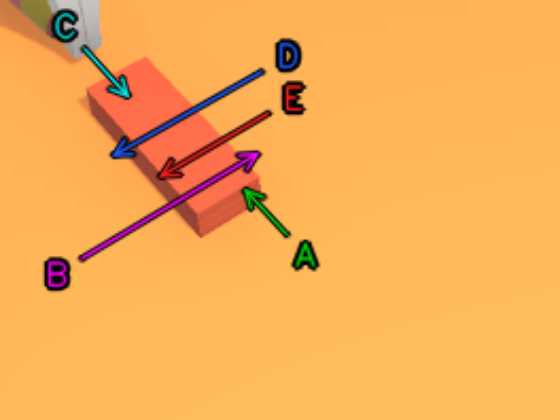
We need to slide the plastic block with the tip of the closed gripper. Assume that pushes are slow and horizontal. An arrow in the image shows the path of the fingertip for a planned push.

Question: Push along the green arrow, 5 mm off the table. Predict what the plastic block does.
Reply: It slides along with almost no turn.
